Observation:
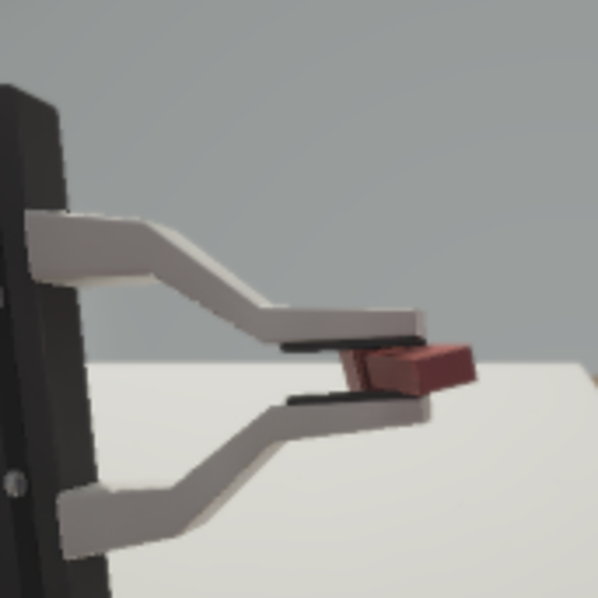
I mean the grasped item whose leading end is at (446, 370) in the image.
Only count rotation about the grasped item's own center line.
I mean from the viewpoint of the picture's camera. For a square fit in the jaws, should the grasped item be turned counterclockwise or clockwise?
Clockwise
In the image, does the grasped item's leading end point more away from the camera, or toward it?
Toward
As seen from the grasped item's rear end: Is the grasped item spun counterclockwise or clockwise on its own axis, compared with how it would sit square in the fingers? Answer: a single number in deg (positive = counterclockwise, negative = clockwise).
-10
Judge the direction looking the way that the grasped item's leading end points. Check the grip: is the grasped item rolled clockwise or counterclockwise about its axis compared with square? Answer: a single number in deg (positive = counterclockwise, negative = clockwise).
-10
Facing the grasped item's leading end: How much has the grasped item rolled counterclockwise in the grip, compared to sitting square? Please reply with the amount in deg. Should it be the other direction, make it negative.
10
